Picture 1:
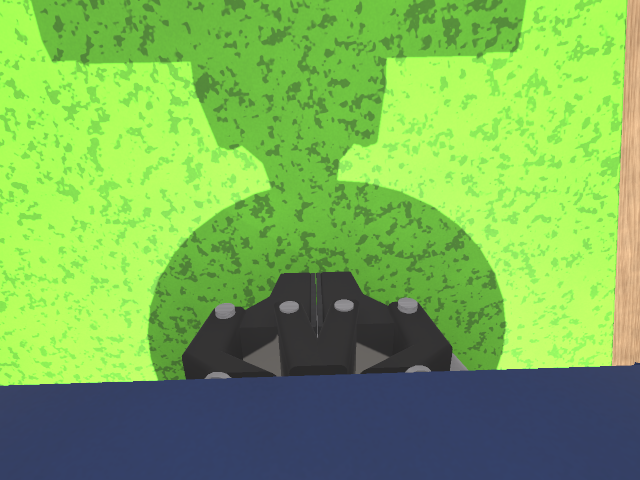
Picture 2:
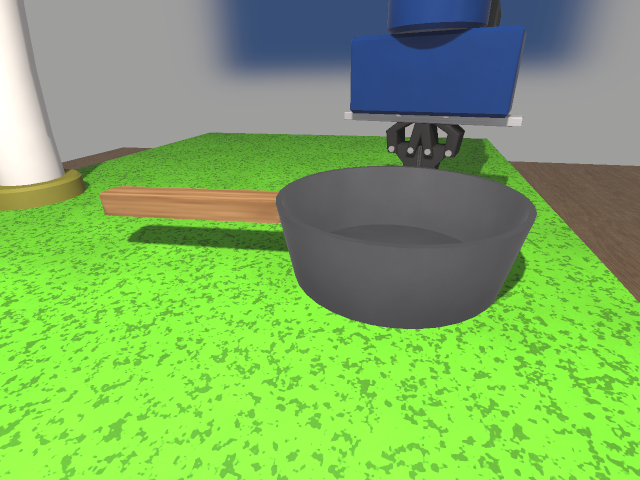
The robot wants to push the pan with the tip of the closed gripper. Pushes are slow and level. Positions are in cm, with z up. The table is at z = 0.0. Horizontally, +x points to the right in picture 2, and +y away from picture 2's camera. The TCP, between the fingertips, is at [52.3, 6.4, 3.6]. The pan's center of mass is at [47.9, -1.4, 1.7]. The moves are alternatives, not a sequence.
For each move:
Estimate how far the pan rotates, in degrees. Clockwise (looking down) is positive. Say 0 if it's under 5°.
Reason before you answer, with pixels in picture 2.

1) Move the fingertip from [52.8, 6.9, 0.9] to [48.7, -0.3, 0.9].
Center of mass: [379, 240]
Path: [420, 207] to [387, 244]
Looking along the push, its line passes 0.1 cm left of the center of mass.
That leaves almost no lever to turn it.
Answer: 0

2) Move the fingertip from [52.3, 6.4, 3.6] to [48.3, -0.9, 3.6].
Center of mass: [379, 240]
Path: [420, 178] to [385, 210]
The line of the push goes through the center of mass.
That leaves almost no lever to turn it.
Answer: 0
